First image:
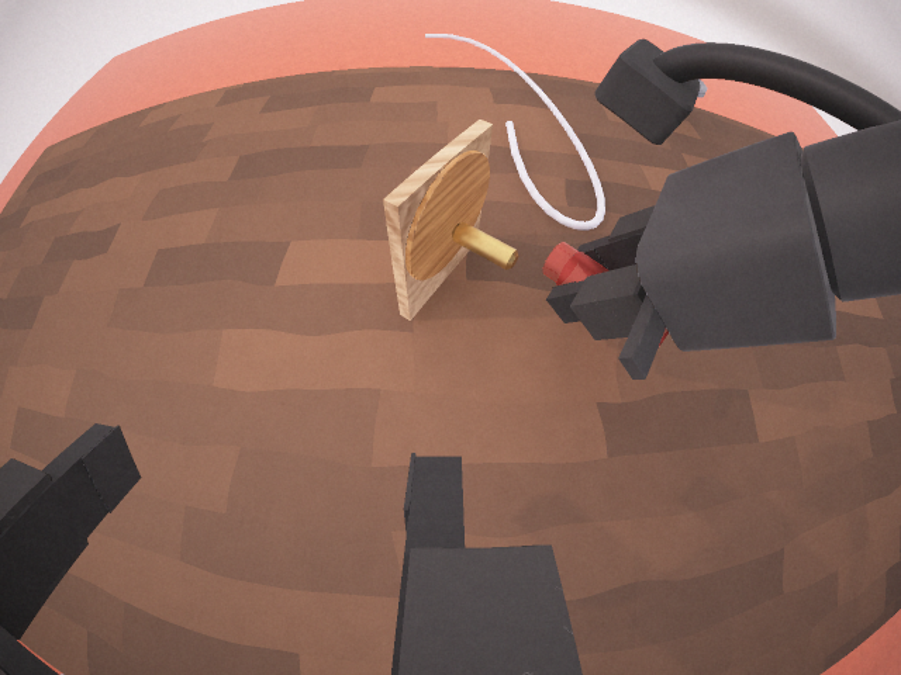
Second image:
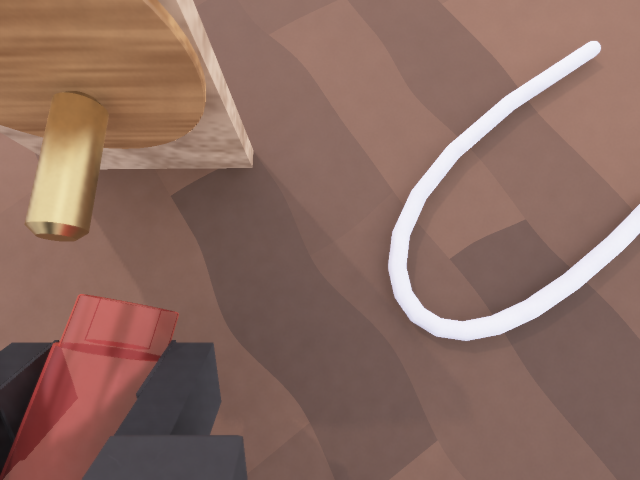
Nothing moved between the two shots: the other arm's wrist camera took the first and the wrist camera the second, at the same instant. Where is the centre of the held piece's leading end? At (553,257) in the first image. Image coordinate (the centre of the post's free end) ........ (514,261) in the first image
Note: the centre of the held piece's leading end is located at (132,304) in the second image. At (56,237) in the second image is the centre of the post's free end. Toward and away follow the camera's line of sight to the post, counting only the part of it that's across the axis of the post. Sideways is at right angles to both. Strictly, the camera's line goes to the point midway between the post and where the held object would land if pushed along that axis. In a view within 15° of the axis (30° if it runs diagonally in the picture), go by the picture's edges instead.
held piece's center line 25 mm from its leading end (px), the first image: (596,287)
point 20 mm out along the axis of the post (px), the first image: (552,283)
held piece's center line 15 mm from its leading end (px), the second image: (105,382)
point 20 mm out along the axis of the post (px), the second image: (36,338)
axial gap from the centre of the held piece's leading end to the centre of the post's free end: 13 mm
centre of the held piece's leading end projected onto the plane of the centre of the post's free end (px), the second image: (140,240)
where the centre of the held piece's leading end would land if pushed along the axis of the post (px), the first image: (529,244)

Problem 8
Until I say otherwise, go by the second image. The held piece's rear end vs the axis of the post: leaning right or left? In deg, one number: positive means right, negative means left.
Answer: -10

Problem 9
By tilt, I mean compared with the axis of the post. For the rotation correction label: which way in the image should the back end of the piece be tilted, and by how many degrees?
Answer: Right, 10°
